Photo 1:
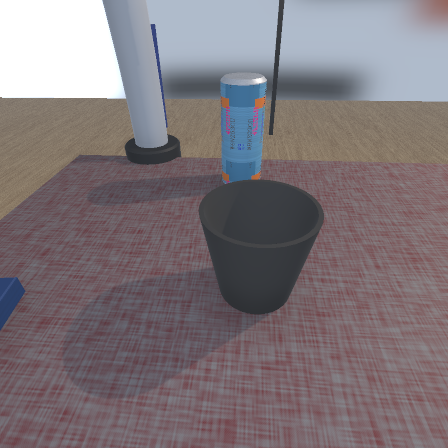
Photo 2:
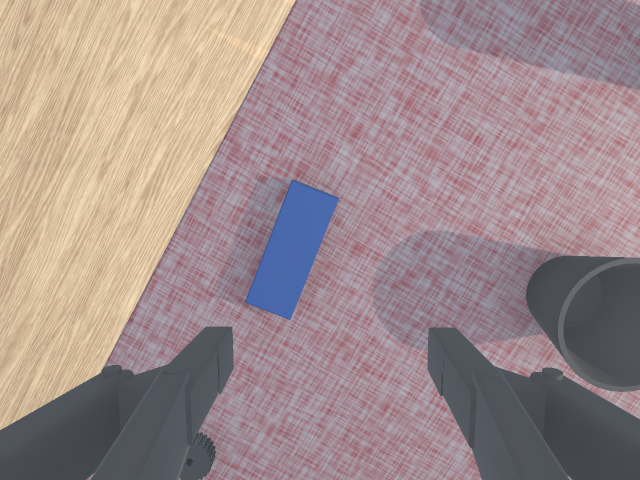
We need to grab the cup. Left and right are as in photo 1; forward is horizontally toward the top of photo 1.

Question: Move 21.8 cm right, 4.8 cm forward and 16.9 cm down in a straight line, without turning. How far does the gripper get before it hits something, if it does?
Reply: About 22.8 cm
